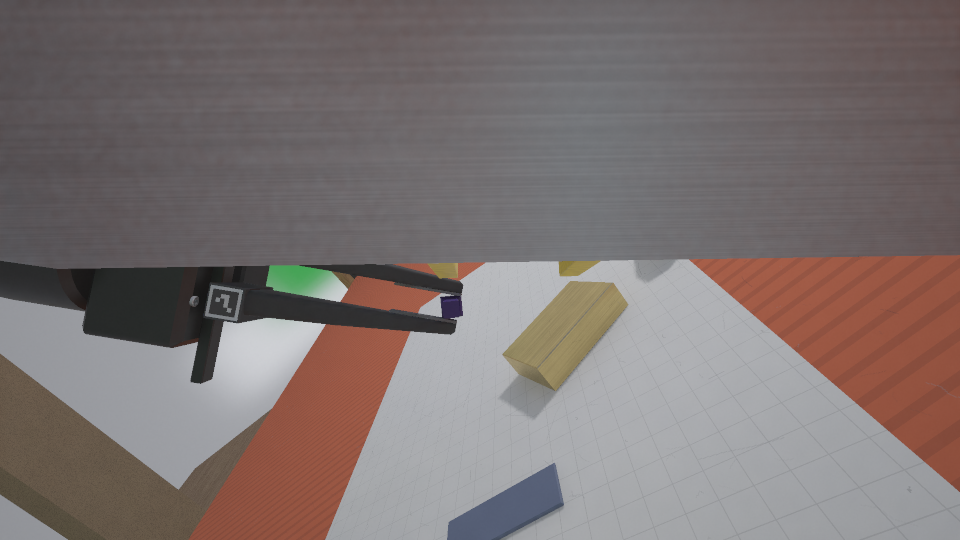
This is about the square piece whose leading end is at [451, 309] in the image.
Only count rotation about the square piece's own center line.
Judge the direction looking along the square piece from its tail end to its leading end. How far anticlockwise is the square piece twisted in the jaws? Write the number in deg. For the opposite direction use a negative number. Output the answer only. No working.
-15.7
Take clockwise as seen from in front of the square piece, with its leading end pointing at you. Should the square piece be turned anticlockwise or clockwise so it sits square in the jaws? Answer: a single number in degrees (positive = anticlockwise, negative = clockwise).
-15.7
